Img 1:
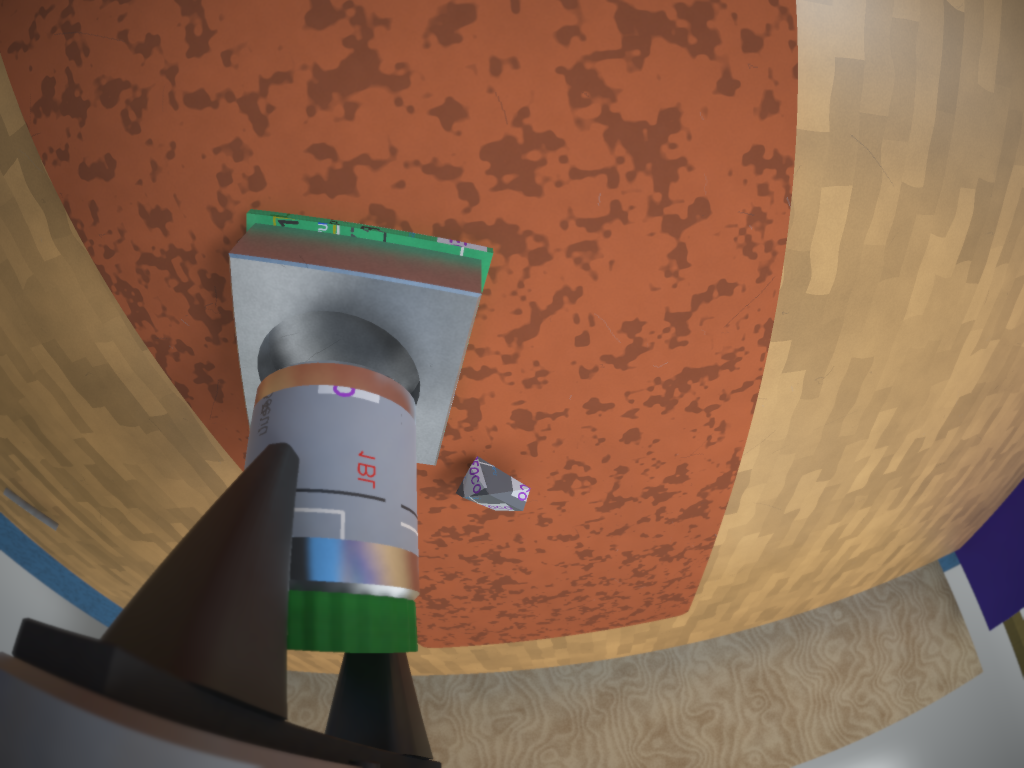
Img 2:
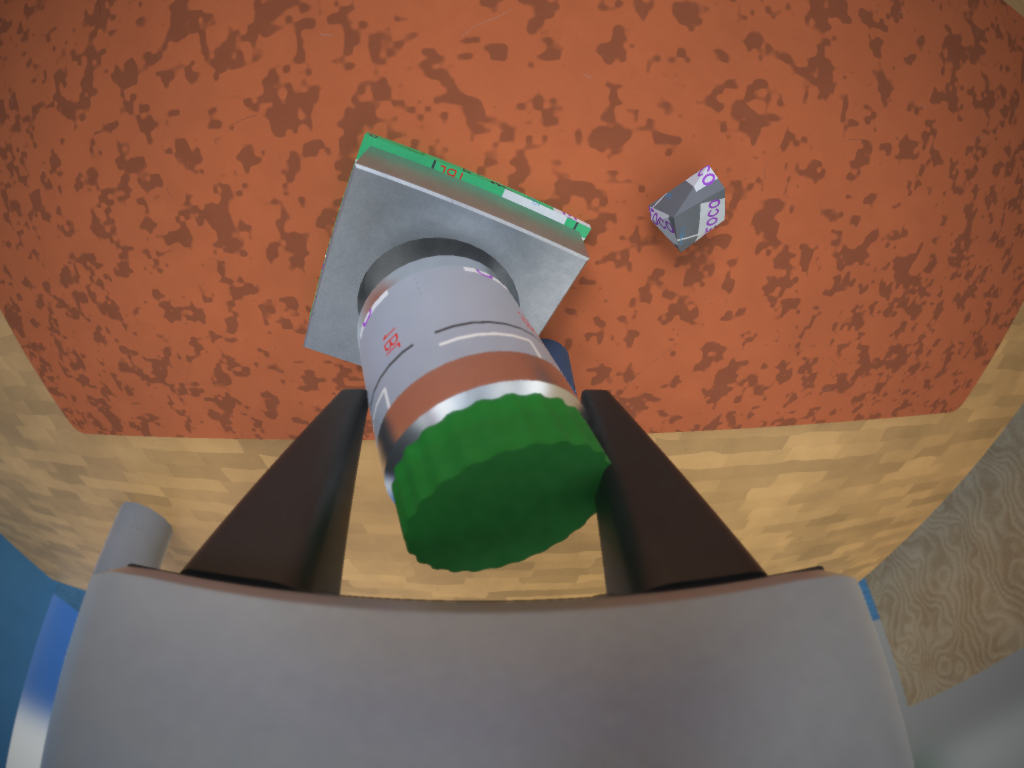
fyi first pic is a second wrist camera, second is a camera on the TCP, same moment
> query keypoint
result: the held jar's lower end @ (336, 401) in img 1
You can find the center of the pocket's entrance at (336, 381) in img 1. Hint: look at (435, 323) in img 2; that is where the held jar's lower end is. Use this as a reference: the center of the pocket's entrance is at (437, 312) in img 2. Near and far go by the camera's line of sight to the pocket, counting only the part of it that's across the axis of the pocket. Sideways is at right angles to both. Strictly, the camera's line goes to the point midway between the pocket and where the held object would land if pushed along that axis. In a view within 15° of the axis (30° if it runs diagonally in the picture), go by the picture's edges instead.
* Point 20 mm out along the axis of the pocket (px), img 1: (321, 433)
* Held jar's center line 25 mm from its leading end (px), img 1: (329, 487)
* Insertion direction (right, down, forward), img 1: [-0.05, -0.68, 0.73]
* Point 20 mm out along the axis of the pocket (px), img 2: (431, 354)
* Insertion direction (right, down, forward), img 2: [-0.03, -0.68, 0.74]
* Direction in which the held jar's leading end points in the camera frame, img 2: [-0.33, -0.65, 0.69]
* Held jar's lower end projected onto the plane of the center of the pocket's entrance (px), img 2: (437, 307)
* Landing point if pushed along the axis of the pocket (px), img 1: (341, 381)

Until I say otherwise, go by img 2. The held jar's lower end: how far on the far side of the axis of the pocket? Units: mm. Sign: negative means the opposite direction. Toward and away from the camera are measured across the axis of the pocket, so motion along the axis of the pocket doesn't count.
-2

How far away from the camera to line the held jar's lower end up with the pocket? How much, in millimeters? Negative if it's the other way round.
2
